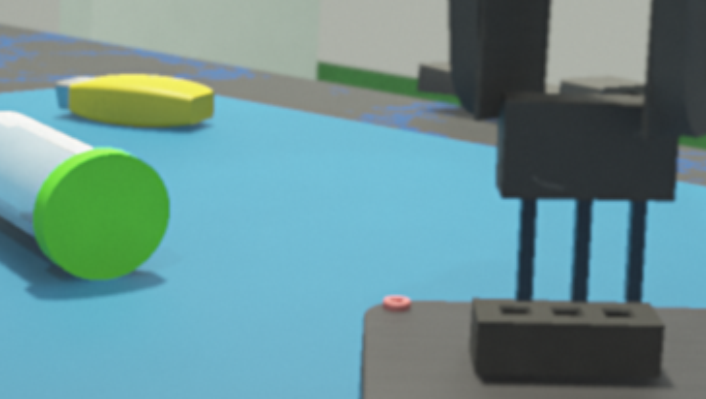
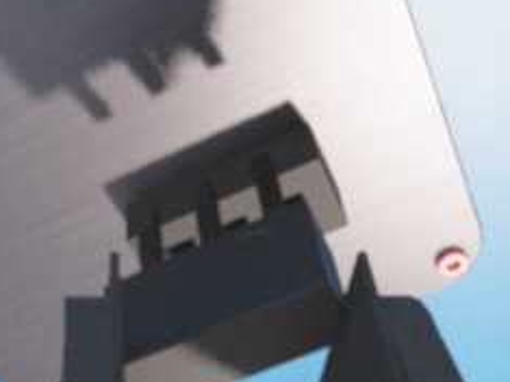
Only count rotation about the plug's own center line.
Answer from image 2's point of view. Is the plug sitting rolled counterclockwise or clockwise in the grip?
Counterclockwise
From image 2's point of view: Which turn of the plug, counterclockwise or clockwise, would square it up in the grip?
Clockwise
